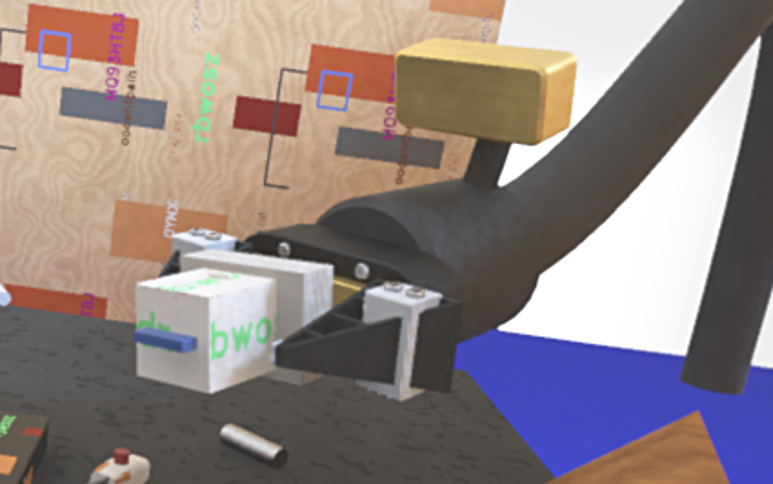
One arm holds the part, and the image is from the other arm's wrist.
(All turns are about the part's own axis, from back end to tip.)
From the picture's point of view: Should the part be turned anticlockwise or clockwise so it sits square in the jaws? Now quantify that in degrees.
clockwise, 6 degrees
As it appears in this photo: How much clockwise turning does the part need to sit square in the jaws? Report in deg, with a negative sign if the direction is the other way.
6
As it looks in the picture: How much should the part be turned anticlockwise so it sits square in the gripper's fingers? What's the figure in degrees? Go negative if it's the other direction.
-6
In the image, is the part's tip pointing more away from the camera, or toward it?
toward
